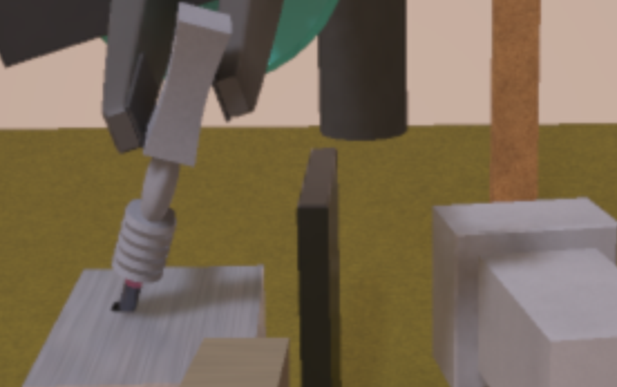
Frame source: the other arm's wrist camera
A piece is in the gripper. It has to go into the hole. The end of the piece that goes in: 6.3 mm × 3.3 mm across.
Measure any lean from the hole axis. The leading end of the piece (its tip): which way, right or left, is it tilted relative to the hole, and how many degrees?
Left, 16°
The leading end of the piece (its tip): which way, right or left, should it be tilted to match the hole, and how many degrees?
Right, 16°
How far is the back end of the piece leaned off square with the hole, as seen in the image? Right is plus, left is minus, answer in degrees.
16°
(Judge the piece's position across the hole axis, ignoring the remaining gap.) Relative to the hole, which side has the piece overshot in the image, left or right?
Right
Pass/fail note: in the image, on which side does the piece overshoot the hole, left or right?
Right
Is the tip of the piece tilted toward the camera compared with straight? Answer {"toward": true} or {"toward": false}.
{"toward": false}
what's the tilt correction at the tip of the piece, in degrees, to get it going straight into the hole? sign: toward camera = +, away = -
+11°
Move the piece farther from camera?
Yes
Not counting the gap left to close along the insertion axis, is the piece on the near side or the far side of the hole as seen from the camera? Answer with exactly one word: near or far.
near
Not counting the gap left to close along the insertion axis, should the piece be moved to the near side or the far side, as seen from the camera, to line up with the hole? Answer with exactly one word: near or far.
far
